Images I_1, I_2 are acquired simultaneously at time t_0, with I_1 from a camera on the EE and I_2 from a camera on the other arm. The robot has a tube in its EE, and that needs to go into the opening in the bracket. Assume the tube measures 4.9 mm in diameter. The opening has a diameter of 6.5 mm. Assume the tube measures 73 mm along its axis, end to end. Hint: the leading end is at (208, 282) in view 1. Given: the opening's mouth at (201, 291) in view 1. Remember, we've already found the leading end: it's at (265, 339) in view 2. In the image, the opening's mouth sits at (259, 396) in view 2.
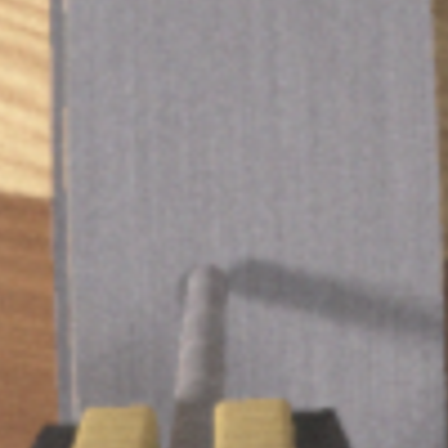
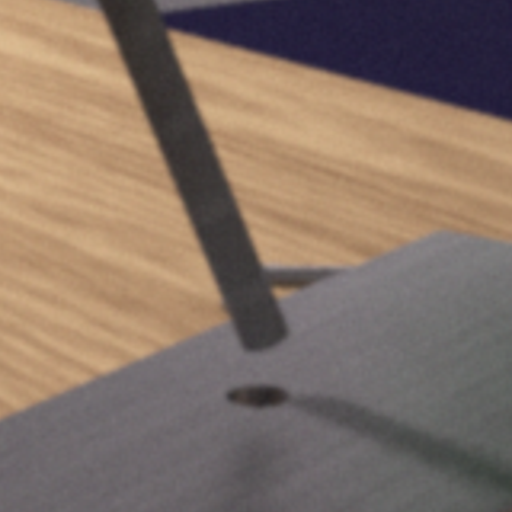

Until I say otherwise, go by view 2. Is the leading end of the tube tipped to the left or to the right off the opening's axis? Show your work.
Leading end at (265, 339)
30 mm back along its center line: (153, 66)
If it were straight, that would be at (268, 34)
The difference has a component of 113.7 px to the left
At about 10.77 px/mm, that's 113.7 / 10.77 = 10.6 mm
Its tail end leans asin(10.6 / 30) = 21° that way, so its leading end points to the right
So: Right

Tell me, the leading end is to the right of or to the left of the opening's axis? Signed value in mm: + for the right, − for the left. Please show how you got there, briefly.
Leading end at (265, 339), opening at (259, 396)
Gap along the axis ≈ 5.5 mm
Pushed straight in, it lands at (265, 391)
Its miss has a component of 6.2 px to the right
Scale that way ≈ 10.18 px/mm
Offset = 6.2 / 10.18 = 0.6 mm
So: 0.6

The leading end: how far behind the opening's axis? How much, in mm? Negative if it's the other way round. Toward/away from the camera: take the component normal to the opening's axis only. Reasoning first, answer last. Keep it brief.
Leading end at (265, 339), opening at (259, 396)
Gap along the axis ≈ 5.5 mm
Pushed straight in, it lands at (265, 391)
Its miss has a component of 4.2 px away from the viewer
Scale that way ≈ 3.42 px/mm
Offset = 4.2 / 3.42 = 1.2 mm
So: 1.2

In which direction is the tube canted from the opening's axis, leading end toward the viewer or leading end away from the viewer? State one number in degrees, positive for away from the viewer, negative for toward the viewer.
8
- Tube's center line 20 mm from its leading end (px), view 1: (203, 345)
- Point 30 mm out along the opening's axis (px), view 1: (255, 302)
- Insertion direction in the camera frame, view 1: [-0.25, 0.09, 0.96]
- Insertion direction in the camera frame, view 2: [0.03, 0.94, 0.35]
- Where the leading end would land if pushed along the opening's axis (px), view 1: (200, 281)

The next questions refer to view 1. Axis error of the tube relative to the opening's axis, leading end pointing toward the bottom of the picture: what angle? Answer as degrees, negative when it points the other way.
-18

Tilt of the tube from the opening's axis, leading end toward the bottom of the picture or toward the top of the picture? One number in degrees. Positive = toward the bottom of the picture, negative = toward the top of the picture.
-18
